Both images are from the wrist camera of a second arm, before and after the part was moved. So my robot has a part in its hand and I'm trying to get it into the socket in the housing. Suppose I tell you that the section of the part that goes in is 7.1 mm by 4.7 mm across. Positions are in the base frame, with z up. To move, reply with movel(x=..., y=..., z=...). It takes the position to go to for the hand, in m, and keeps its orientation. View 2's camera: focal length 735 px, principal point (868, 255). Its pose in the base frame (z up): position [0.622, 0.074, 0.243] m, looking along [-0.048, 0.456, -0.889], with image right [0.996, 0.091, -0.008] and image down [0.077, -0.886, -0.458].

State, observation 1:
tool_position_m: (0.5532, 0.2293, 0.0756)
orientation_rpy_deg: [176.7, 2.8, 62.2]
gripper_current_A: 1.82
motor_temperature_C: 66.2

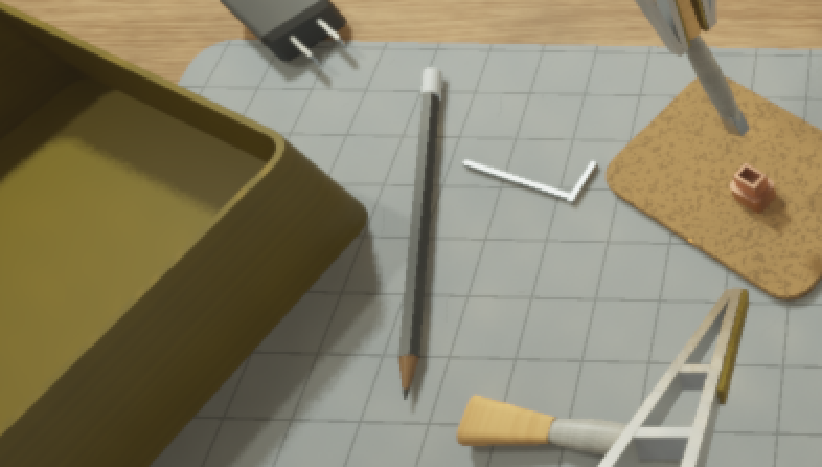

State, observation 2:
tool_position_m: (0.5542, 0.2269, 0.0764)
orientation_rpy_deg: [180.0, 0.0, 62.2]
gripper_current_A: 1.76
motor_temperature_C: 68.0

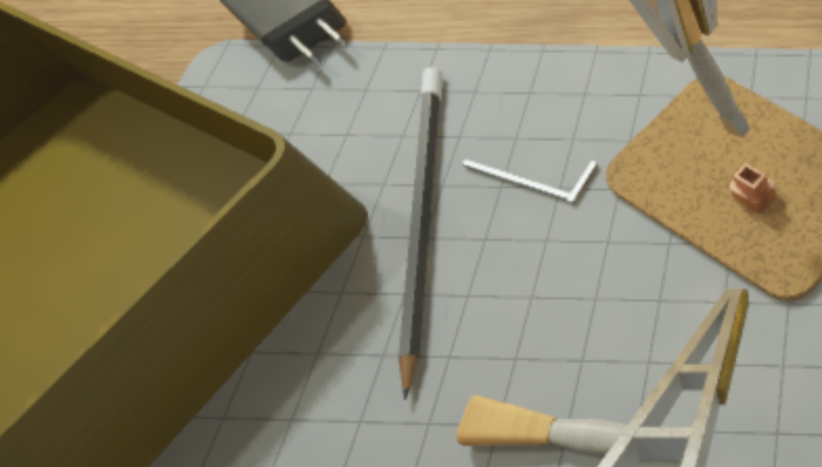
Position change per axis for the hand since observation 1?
(0.0010, -0.0024, 0.0008)
